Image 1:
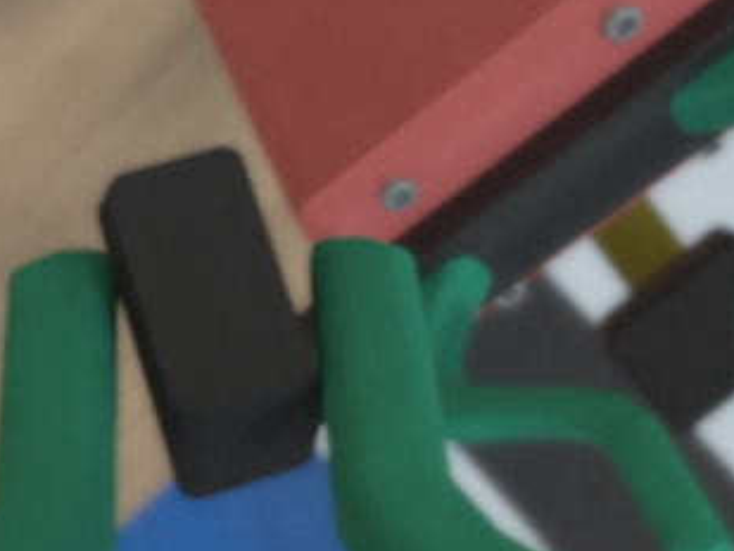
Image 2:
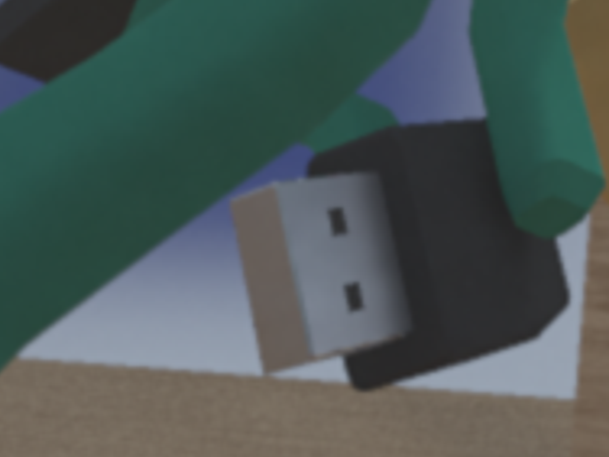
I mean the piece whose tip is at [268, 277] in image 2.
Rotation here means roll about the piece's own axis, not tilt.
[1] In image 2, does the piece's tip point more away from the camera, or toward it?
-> Toward
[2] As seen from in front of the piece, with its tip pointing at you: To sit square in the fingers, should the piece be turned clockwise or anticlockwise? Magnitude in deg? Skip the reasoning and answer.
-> 14.4° anticlockwise
